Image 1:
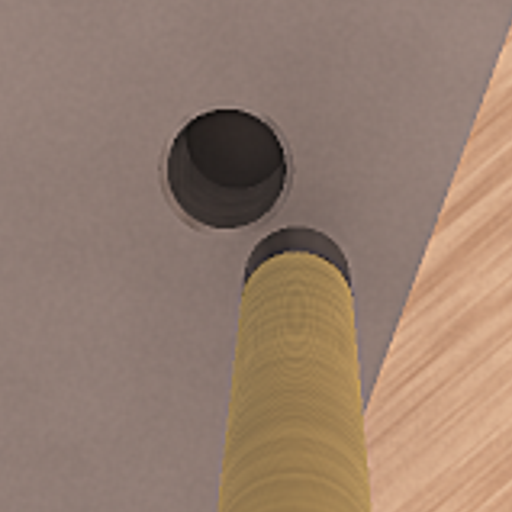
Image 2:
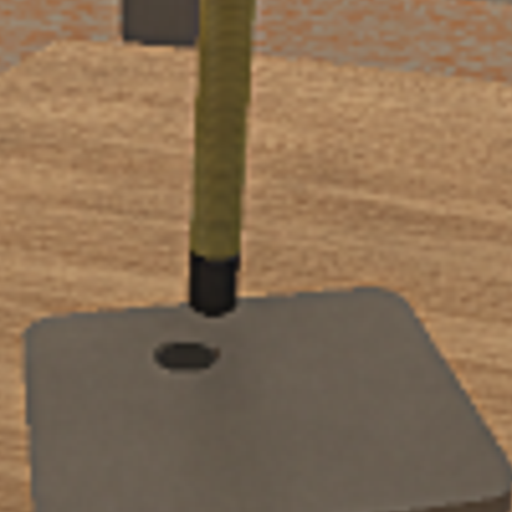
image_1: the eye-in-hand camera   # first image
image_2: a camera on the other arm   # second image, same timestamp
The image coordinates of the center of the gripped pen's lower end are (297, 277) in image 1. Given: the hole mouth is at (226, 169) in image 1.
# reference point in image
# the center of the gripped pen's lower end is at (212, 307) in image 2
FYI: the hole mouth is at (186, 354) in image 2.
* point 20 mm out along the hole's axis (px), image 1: (219, 190)
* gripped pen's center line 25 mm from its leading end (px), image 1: (296, 335)
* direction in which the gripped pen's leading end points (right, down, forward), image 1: [0.00, -0.03, 1.00]
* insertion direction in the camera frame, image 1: [0.00, 0.04, 1.00]
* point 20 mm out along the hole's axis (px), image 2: (184, 266)
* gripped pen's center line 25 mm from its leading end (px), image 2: (217, 196)
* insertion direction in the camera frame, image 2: [-0.01, 0.85, 0.52]
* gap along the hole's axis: 4.5 mm
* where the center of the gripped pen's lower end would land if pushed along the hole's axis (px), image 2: (212, 326)
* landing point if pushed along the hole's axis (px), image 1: (297, 271)

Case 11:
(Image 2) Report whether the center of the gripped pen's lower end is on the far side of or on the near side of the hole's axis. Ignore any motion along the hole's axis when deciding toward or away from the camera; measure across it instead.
far side

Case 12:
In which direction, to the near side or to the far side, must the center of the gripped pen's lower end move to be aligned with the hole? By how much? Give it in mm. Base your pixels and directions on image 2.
11.2 mm to the near side

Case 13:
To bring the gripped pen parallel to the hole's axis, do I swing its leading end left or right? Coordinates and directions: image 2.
right

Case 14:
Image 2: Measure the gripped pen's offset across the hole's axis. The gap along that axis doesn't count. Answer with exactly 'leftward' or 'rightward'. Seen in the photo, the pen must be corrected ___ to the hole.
leftward

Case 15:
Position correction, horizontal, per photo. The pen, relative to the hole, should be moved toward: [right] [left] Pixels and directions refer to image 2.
Left

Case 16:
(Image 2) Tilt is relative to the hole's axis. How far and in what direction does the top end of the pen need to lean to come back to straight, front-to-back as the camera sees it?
2.0° toward the camera

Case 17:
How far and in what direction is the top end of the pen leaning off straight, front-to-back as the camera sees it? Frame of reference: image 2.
2.0° away from the camera

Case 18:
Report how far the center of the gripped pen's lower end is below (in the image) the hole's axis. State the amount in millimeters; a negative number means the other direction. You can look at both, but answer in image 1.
10.2

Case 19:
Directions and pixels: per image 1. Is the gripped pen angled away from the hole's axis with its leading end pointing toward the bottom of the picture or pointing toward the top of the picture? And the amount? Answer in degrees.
3.8° up

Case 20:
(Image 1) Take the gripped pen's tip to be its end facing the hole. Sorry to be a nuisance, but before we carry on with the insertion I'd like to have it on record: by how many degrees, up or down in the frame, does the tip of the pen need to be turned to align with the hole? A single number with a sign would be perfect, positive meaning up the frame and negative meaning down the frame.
-3.8°
